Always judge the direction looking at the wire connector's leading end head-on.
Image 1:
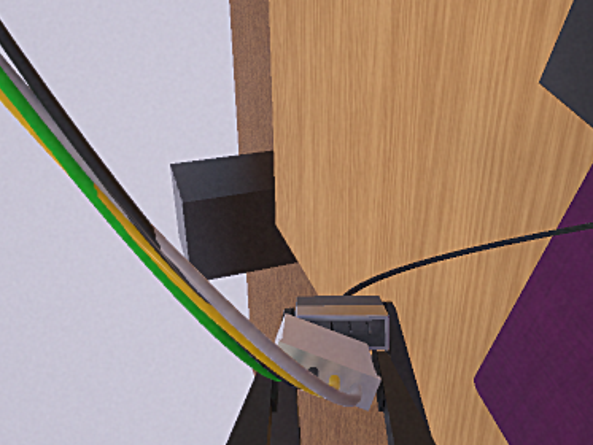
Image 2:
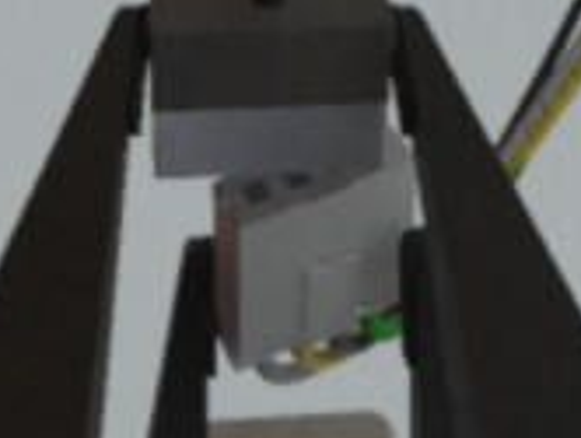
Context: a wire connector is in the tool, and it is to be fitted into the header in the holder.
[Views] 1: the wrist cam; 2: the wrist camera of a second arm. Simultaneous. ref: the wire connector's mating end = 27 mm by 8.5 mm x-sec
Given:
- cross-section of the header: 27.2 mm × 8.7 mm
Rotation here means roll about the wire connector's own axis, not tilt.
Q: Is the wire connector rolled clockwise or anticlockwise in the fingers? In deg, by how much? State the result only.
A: Anticlockwise, 21.7°
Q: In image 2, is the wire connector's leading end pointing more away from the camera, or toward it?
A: Toward
